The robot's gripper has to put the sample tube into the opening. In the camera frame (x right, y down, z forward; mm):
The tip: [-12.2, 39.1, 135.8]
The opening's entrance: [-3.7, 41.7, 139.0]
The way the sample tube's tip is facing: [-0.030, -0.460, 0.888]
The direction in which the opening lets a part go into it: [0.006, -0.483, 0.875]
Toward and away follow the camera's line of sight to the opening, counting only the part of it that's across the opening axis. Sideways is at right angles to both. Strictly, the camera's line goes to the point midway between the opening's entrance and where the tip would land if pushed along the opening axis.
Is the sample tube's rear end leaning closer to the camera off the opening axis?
yes

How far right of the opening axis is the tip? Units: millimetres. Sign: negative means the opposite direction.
-9

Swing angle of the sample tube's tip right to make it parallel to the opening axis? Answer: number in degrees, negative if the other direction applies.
2

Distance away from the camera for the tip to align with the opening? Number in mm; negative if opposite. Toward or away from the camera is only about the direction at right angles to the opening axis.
3
